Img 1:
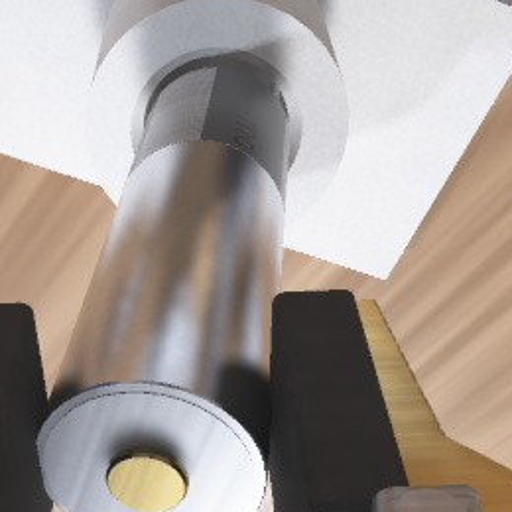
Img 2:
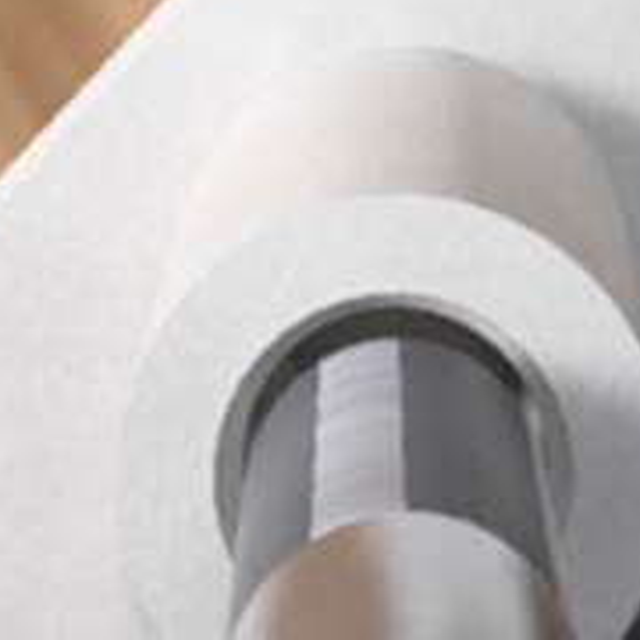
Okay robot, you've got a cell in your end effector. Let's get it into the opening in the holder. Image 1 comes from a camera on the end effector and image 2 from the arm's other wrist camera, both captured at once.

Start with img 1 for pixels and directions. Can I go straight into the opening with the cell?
Not yet. Swing the cell's tail end 6° right, pivoting on its tip. Then slide it straight in.

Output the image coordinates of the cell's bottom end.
[217, 137]

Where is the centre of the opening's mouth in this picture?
[215, 133]

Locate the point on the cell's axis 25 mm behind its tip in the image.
[200, 222]

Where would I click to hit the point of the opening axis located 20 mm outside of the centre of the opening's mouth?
[217, 198]

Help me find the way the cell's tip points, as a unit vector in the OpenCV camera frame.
[0.14, -0.64, 0.76]

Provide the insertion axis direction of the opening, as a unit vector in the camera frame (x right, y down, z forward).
[0.04, -0.64, 0.77]

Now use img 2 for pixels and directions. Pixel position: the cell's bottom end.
[395, 497]

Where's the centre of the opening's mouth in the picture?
[393, 476]

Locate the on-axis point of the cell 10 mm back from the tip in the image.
[397, 576]

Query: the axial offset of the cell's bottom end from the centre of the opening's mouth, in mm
2.0 mm

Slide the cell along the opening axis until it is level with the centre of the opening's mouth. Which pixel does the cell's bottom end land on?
[395, 480]

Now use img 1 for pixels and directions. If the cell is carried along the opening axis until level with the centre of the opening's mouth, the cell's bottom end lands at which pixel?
[217, 131]
